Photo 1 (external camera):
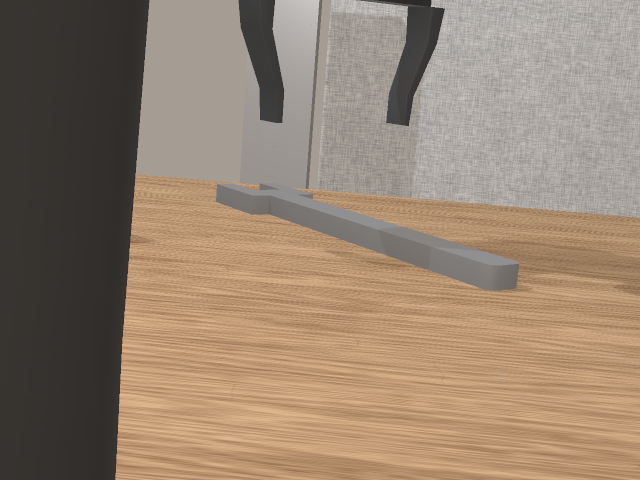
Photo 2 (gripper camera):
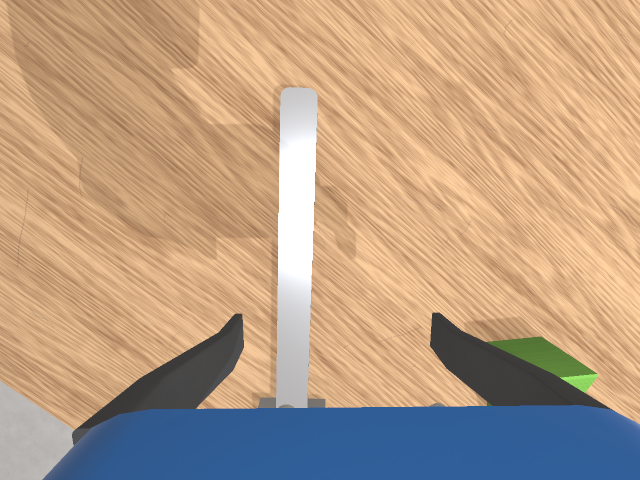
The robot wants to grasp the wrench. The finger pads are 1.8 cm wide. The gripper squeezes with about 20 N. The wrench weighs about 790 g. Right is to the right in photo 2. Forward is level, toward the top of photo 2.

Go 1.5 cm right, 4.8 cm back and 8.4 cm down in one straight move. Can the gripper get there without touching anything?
No.
